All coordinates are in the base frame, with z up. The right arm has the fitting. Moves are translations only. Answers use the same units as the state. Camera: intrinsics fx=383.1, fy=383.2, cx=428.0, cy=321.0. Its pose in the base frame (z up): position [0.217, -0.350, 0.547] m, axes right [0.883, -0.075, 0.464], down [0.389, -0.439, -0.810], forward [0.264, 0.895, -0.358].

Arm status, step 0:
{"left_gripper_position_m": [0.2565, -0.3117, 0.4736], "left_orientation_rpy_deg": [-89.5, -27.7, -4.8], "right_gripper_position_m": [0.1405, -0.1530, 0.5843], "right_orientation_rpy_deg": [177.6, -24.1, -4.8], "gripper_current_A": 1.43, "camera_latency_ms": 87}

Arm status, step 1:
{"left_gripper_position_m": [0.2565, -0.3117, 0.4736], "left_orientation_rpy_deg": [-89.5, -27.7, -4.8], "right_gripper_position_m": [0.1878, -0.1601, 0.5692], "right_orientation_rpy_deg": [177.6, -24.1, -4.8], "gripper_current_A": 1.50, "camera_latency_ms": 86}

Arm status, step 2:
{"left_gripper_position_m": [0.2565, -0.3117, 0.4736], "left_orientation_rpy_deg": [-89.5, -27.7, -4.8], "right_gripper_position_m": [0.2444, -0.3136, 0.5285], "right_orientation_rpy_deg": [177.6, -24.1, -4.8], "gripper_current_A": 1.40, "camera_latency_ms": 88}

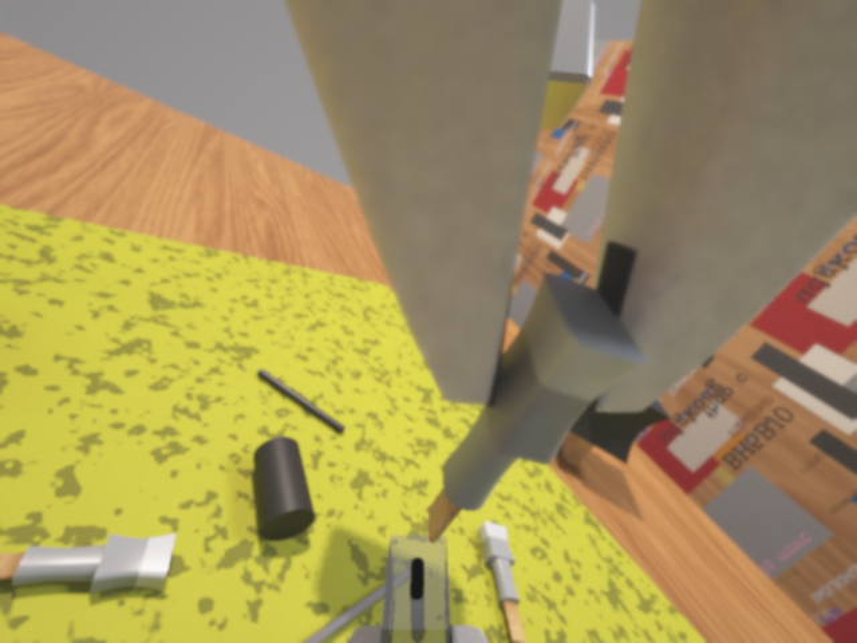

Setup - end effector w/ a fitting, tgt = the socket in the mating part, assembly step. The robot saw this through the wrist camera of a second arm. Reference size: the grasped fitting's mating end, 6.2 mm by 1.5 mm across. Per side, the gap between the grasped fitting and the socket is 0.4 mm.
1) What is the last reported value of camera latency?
88 ms
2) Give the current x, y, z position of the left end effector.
[0.2565, -0.3117, 0.4736]
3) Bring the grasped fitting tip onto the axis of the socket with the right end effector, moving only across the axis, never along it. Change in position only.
[-0.0024, -0.0023, -0.0013]
